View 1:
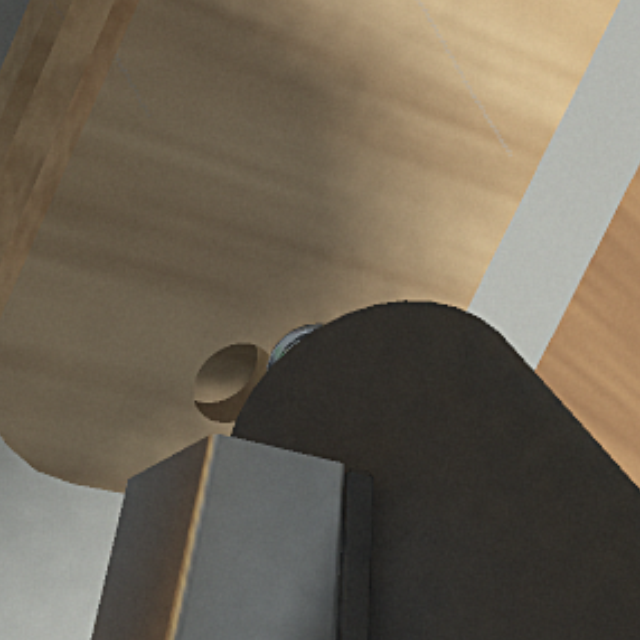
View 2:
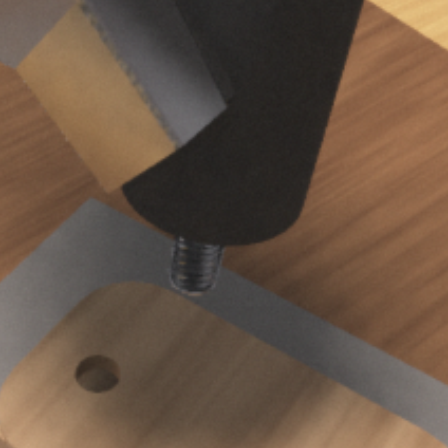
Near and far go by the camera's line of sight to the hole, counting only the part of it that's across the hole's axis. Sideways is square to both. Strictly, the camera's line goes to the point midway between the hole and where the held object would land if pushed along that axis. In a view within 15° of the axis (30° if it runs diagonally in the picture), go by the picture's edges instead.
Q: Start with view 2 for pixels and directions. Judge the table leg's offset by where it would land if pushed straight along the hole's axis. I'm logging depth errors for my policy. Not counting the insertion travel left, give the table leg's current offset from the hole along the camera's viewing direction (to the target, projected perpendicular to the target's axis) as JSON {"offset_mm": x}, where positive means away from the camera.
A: {"offset_mm": 2}

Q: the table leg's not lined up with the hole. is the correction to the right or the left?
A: to the left

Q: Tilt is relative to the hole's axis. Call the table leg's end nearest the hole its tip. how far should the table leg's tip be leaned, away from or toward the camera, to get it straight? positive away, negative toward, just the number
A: +5°

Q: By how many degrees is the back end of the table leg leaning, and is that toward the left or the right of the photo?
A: 3°, toward the right.
